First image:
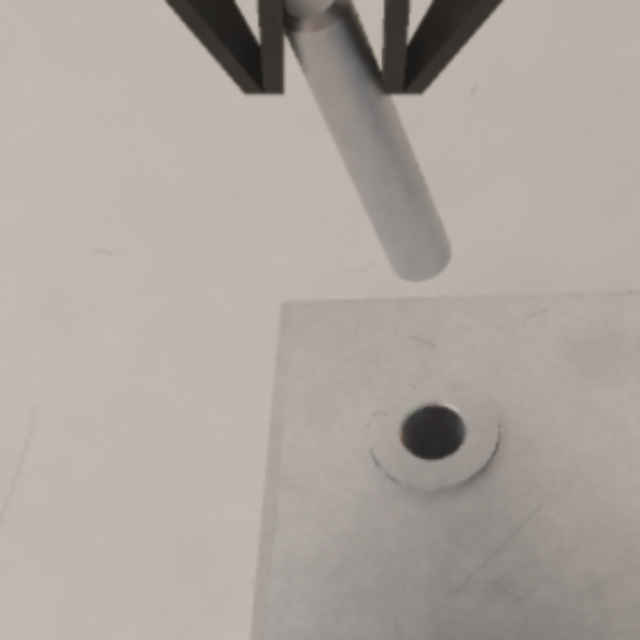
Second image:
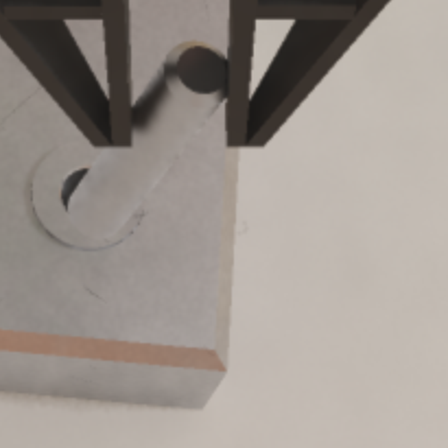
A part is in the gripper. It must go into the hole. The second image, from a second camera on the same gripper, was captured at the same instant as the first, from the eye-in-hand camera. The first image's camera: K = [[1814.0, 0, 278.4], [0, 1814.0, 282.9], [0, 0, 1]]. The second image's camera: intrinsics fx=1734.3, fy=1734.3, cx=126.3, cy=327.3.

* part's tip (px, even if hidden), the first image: (423, 260)
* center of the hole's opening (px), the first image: (433, 430)
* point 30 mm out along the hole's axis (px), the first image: (402, 253)
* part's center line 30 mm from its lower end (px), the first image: (335, 55)
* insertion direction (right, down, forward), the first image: [0.16, 0.58, 0.80]
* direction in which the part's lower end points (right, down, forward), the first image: [0.31, 0.56, 0.77]
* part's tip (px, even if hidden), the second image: (94, 213)
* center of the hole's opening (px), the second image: (89, 193)
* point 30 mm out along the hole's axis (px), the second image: (116, 87)
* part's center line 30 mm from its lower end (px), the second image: (177, 102)
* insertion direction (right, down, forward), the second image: [-0.11, 0.27, 0.96]
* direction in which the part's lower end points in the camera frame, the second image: [-0.26, 0.26, 0.93]
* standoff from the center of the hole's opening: 17.2 mm
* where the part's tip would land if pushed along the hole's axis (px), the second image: (80, 264)
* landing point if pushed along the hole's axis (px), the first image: (438, 359)
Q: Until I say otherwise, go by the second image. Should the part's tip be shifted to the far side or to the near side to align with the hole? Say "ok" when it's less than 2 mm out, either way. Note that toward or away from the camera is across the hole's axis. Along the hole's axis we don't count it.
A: far side
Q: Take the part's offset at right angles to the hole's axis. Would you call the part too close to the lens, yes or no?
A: Yes
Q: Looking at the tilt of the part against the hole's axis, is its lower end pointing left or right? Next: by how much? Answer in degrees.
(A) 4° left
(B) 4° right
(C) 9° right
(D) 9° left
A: D
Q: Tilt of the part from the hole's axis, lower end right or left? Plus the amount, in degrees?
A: left, 9°
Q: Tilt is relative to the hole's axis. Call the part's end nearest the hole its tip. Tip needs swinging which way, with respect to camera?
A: Away from the camera.
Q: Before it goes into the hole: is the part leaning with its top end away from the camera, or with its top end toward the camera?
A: away
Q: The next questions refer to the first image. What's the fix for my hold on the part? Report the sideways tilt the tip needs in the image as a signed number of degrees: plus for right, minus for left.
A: -9°
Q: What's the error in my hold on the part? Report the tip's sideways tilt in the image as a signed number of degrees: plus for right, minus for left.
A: 9°
